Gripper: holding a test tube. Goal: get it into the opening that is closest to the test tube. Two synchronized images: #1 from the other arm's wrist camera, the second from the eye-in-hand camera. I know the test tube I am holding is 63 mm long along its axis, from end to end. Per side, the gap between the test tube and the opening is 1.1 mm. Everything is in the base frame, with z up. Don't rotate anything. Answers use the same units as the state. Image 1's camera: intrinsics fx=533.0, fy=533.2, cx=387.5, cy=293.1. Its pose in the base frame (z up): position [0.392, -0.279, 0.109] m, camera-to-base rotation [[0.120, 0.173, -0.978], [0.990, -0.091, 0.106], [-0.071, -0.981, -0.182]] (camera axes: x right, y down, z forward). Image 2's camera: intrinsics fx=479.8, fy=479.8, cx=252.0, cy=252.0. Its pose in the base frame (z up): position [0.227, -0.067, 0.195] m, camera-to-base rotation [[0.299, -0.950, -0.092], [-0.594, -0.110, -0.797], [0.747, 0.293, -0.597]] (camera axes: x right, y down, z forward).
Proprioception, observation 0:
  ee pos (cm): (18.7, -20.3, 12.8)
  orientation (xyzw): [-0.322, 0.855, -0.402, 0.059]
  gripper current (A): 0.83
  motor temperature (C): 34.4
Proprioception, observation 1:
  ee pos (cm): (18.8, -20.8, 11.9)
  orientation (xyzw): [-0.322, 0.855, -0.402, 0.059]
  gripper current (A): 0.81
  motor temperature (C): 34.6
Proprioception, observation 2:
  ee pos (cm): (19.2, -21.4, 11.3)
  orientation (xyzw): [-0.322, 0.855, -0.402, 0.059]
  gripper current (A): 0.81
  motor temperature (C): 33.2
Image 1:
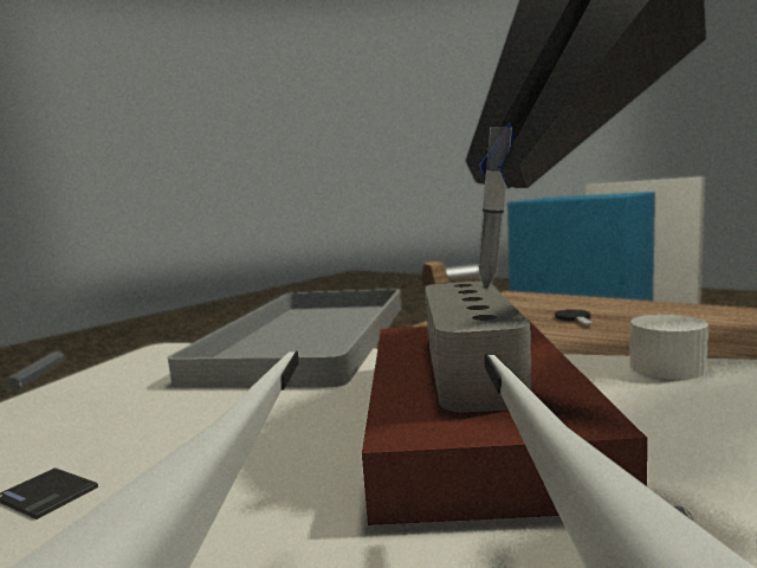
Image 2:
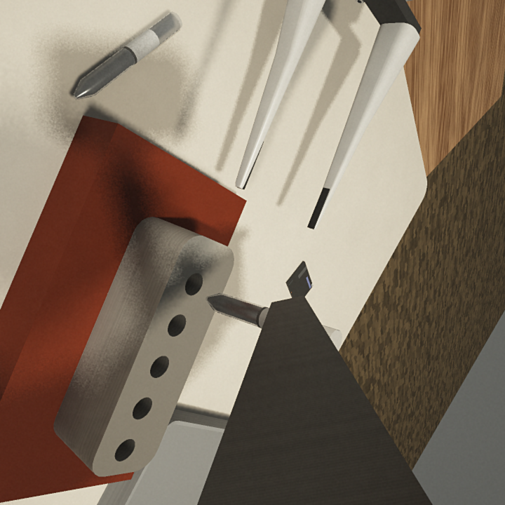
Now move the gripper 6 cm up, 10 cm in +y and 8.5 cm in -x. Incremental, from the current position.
(-8.5, 10.0, 6.0)
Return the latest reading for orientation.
[-0.322, 0.855, -0.402, 0.059]
